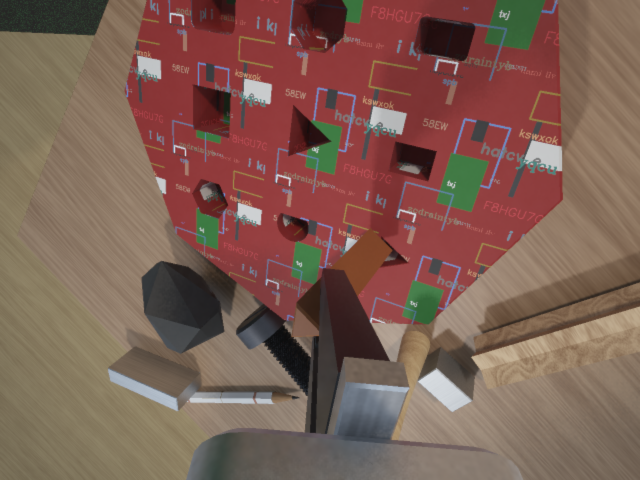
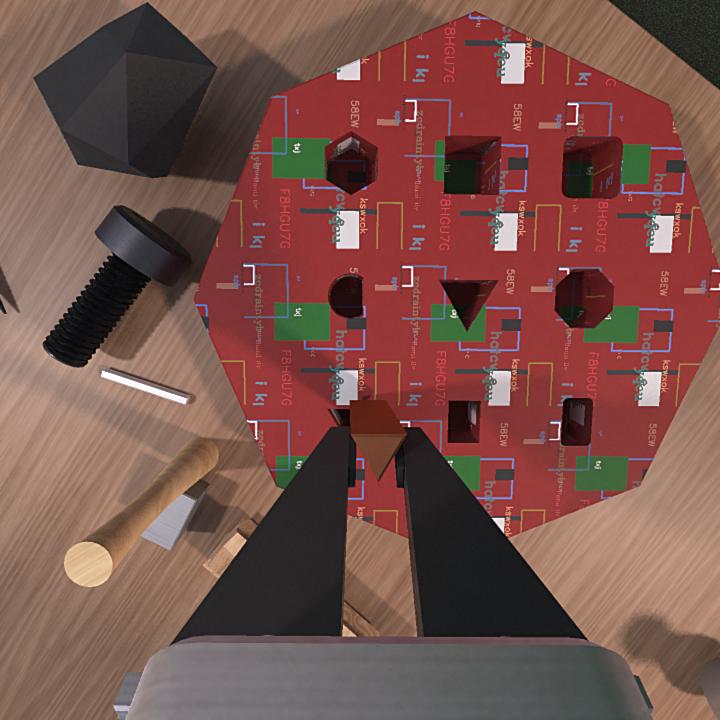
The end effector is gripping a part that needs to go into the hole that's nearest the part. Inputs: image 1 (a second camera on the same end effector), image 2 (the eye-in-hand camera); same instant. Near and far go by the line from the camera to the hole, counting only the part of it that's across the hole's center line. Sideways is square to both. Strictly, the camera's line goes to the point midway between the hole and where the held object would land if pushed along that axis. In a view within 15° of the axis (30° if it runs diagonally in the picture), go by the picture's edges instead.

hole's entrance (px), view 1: [387, 256]
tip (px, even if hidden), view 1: [376, 243]
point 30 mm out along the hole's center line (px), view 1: [370, 285]
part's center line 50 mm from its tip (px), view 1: [333, 292]
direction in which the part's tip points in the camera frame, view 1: [0.44, -0.36, 0.82]
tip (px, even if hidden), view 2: [367, 409]
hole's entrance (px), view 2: [349, 421]
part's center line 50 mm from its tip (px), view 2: [374, 433]
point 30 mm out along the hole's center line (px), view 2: [349, 440]
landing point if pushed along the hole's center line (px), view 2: [367, 407]
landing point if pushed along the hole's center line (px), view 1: [378, 239]
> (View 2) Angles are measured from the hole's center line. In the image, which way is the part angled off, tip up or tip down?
Tip down
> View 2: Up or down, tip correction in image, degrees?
Up 4°
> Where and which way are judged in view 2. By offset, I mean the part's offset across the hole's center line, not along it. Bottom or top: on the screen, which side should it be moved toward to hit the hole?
bottom
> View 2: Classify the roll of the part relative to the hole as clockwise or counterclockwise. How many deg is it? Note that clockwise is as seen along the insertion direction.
0°
